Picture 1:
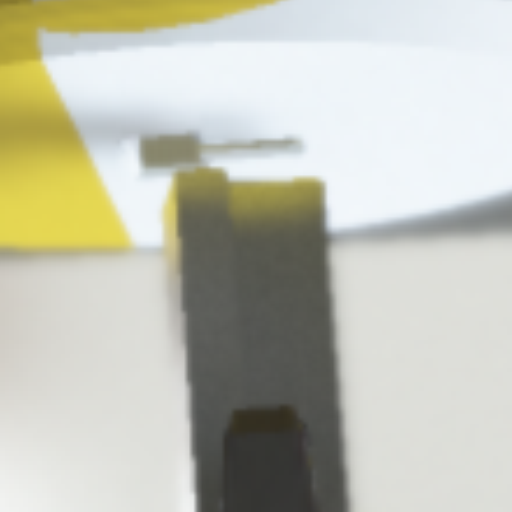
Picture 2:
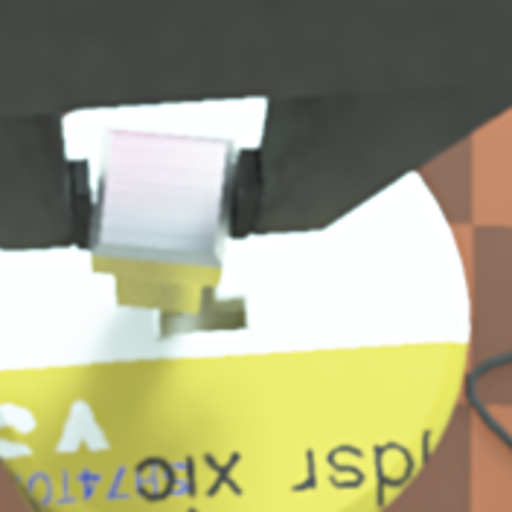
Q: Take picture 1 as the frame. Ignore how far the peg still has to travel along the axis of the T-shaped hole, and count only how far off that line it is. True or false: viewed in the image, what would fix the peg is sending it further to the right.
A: False
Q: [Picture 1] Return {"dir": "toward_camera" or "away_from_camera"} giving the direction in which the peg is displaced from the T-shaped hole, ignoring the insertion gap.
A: {"dir": "toward_camera"}
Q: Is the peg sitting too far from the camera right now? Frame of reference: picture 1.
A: No
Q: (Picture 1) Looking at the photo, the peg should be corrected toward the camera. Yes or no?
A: No
